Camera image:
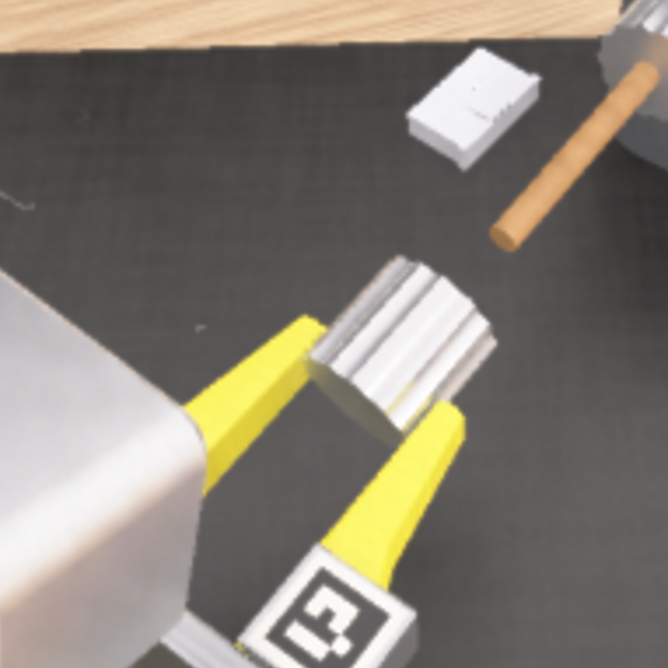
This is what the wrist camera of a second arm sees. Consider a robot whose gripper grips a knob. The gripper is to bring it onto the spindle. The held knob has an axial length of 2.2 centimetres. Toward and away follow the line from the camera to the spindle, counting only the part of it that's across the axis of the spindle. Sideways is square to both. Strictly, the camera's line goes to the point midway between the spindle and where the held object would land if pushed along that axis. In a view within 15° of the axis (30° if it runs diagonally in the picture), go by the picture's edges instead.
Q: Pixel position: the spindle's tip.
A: x=502, y=239

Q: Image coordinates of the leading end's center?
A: x=442, y=305

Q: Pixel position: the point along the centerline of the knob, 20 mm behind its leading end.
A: x=362, y=397

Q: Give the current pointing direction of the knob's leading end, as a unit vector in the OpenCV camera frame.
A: [0.61, -0.71, 0.34]

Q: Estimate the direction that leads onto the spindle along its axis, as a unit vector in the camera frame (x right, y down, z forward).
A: [0.58, -0.68, 0.44]

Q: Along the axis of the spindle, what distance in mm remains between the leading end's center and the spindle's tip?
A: 17.4 mm

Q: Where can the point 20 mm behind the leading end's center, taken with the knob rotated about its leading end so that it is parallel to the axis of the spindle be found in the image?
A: x=365, y=394

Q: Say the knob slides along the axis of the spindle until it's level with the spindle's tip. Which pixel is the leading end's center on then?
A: x=503, y=235

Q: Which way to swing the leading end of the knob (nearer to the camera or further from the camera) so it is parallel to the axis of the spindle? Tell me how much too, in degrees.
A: further, 6°

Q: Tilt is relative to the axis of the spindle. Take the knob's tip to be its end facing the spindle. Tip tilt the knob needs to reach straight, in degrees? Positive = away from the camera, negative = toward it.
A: +6°
